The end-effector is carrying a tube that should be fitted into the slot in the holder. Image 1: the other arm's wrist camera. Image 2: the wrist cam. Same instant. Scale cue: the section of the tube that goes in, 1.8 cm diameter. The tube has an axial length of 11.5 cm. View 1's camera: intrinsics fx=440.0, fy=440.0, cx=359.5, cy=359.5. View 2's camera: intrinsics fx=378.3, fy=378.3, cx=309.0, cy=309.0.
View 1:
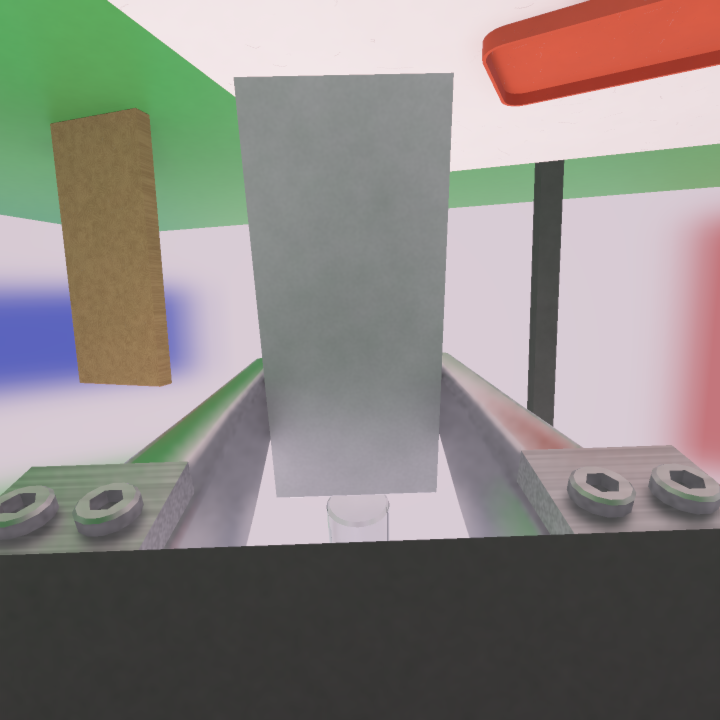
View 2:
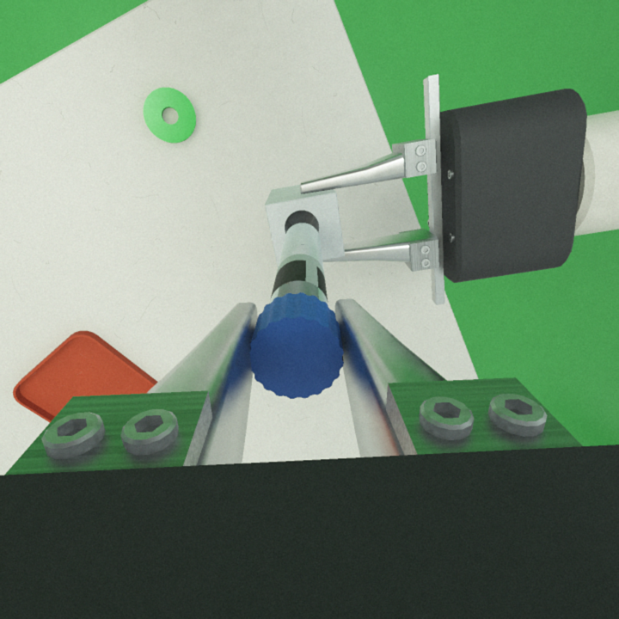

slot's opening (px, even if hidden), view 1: (346, 447)
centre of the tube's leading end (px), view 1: (357, 501)
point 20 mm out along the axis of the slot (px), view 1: (348, 508)
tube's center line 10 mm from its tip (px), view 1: (359, 529)
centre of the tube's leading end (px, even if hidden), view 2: (302, 240)
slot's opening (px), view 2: (301, 227)
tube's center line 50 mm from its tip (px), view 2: (300, 271)
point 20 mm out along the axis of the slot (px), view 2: (303, 235)
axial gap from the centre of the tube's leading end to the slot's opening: 18 mm
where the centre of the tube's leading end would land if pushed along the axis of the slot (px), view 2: (301, 232)
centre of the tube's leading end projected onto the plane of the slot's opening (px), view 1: (356, 445)

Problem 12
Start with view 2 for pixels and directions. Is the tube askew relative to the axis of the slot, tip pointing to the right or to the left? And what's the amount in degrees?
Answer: right, 2.4 degrees

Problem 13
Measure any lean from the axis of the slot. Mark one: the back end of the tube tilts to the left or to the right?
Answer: left

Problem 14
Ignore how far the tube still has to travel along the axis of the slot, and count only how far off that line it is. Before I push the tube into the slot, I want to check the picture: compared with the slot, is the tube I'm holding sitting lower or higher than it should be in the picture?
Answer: lower

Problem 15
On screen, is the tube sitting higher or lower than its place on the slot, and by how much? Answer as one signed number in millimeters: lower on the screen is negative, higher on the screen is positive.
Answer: -3 mm

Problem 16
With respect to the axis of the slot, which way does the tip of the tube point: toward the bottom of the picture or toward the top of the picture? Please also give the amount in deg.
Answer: up, 1.1 degrees

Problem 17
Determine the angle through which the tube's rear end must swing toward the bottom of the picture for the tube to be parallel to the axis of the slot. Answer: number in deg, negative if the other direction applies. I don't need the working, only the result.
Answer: -1.1

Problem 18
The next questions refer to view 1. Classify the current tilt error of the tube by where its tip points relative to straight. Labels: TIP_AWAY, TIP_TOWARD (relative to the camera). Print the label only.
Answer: TIP_TOWARD
